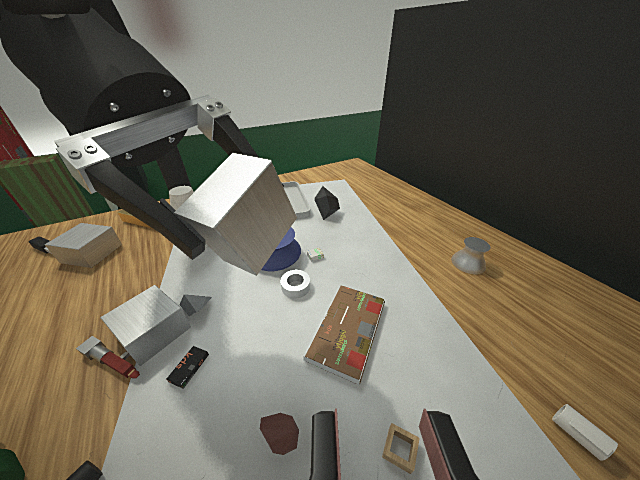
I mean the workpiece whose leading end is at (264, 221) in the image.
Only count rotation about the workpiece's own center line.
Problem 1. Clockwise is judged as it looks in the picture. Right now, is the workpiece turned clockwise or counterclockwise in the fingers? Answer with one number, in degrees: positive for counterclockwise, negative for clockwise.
15
